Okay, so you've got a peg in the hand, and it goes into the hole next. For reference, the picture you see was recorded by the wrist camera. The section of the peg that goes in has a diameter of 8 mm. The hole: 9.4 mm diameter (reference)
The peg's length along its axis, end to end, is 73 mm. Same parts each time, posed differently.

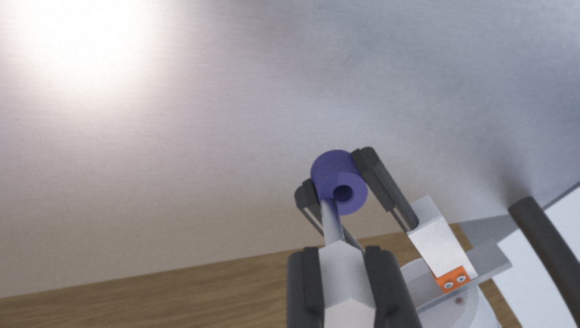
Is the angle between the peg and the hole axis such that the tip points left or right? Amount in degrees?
right, 2.8°
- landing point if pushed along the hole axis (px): (328, 203)

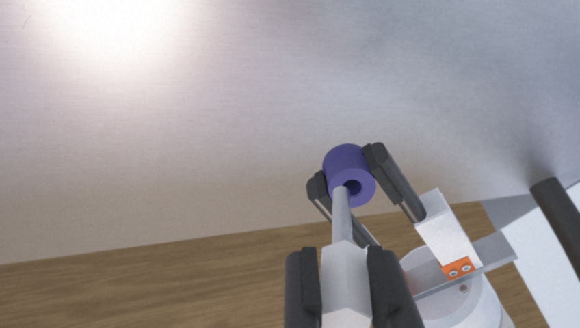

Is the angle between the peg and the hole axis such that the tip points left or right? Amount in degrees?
right, 5.2°
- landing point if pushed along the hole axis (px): (338, 181)

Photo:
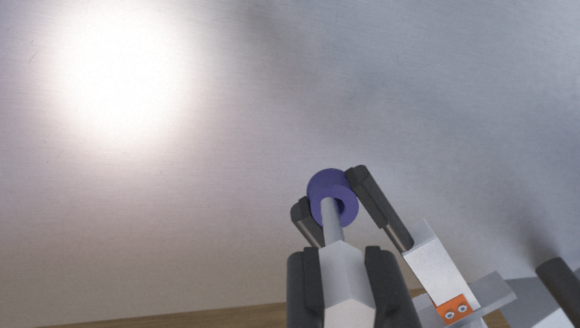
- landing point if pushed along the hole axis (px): (327, 200)

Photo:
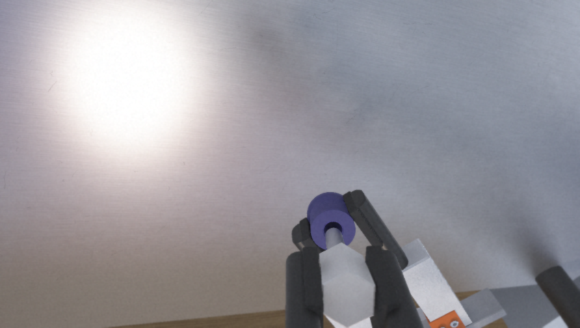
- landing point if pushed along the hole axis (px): (330, 221)
